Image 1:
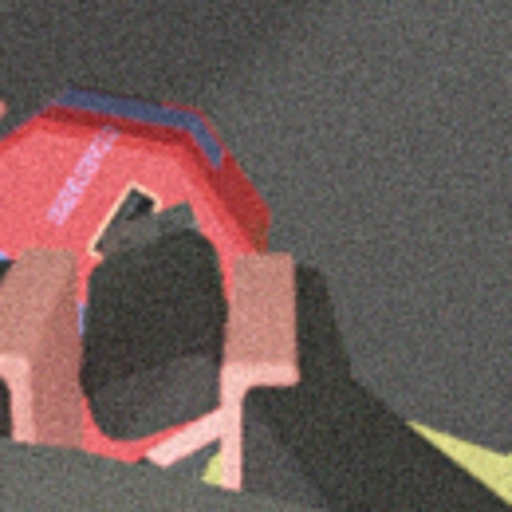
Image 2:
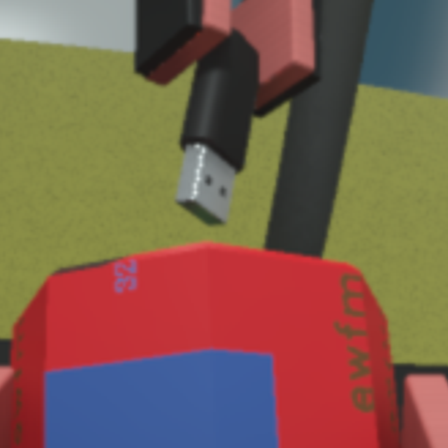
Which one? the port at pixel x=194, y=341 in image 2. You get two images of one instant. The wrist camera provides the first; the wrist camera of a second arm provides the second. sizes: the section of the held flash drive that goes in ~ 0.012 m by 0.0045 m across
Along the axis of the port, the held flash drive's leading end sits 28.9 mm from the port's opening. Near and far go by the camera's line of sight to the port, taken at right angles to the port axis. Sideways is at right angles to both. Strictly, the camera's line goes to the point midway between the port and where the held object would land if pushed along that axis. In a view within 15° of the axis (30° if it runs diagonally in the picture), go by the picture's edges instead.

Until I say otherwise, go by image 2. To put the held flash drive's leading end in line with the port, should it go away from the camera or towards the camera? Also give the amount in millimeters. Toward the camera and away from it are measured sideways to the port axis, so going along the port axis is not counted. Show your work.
Image 2: tip at (201, 214), port at (194, 341)
Image 1: tip at (152, 229), port at (124, 225)
Let g be the gap along the axis, d the offset away from image 2's camera, and s the offset to the right in image 2
s ≈ 1.9 mm
In image 2 it looks 24.5 mm out along the axis: 0.96 g - 0.3 d = 24.5
In image 1 it looks -1.3 mm out along the axis: 0.3 g - 0.95 d + 0.12 s = -1.3
Solving: g = 28.9 mm, d = 10.7 mm
Answer: 10.7 mm towards
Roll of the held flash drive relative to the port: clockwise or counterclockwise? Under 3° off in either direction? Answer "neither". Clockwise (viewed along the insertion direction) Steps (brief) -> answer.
Across its tip, its midline runs from (191, 214) to (210, 213)
Matched to the port, that would run from (189, 212) to (212, 216)
So it's rolled about 35° clockwise
Answer: clockwise
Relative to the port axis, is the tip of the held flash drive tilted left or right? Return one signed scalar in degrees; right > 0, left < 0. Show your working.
Tip at (201, 214)
30 mm back along its center line: (226, 81)
If it were straight, that would be at (197, 85)
The difference has a component of 28.6 px right
At about 4.81 px/mm, that's 28.6 / 4.81 = 5.9 mm
Its rear end leans asin(5.9 / 30) = 11° that way, so its tip points left
Answer: -11
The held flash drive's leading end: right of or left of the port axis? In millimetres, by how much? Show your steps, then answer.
Tip at (201, 214), port at (194, 341)
Gap along the axis ≈ 28.9 mm
Pushed straight in, it lands at (206, 359)
Its miss has a component of 11.1 px right
Scale that way ≈ 5.73 px/mm
Offset = 11.1 / 5.73 = 1.9 mm
Answer: 1.9 mm right
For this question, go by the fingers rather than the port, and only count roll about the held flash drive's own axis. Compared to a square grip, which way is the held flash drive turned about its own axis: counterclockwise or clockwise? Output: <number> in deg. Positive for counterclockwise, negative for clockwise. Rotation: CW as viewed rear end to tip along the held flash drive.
23
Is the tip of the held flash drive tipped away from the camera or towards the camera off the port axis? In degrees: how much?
4° away
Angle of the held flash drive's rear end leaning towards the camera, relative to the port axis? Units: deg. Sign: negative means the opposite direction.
4
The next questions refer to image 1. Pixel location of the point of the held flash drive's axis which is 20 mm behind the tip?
(154, 305)
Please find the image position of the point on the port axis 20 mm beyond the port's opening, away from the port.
(104, 265)
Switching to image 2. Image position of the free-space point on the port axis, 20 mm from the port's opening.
(191, 233)
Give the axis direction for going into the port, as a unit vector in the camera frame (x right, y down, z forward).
[0.07, 0.92, -0.38]
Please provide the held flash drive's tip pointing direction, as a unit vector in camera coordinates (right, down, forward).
[-0.13, 0.93, -0.33]
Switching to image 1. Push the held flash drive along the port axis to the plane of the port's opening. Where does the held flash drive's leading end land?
(174, 177)
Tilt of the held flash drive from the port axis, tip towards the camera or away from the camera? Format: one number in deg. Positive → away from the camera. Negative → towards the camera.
-6
